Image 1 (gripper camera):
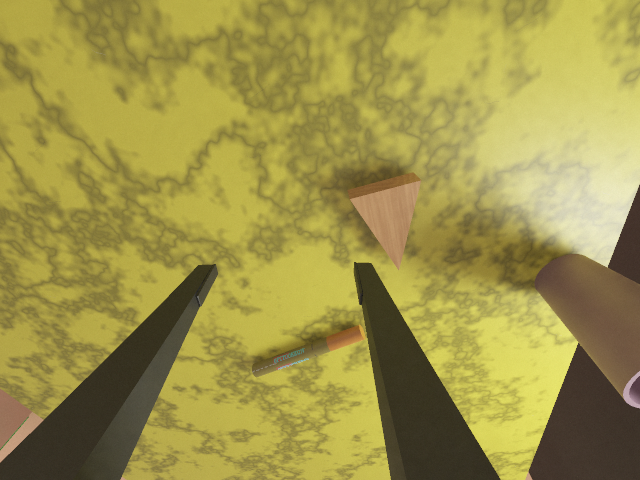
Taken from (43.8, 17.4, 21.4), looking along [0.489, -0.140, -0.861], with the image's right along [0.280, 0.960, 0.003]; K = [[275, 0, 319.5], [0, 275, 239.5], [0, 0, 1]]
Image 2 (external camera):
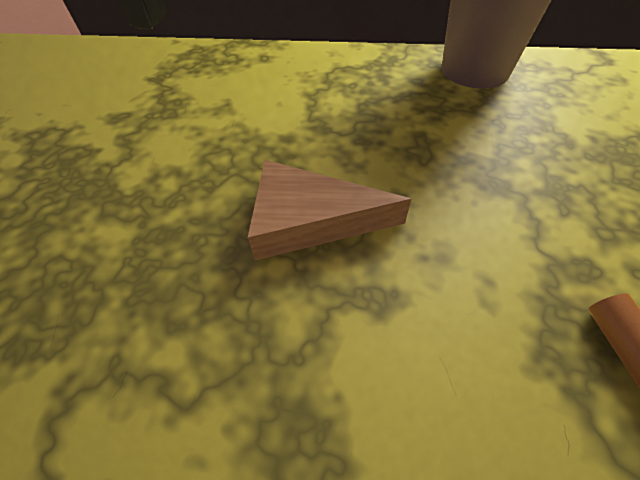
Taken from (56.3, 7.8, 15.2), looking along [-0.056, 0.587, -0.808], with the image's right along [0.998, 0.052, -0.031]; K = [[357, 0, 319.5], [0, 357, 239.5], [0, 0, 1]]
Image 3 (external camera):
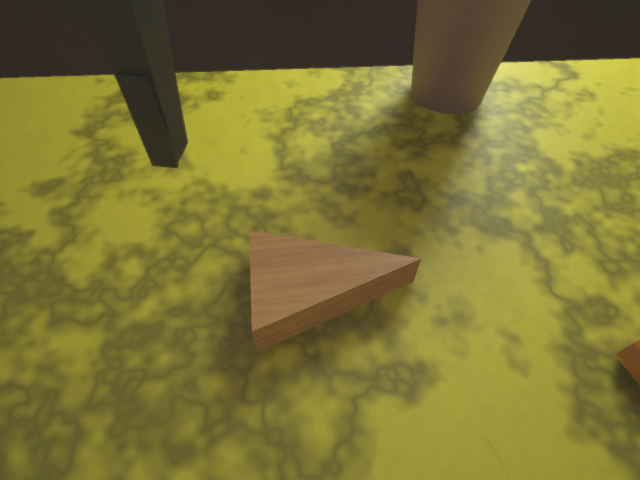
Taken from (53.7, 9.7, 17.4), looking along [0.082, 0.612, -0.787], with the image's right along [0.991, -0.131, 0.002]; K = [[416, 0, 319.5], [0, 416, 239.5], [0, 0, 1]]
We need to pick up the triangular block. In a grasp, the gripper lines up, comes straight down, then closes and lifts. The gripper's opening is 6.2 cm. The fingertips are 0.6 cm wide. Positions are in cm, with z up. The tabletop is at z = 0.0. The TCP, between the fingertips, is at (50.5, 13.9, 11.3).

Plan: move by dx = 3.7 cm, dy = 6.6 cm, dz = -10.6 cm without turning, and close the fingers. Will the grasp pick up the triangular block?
Yes.
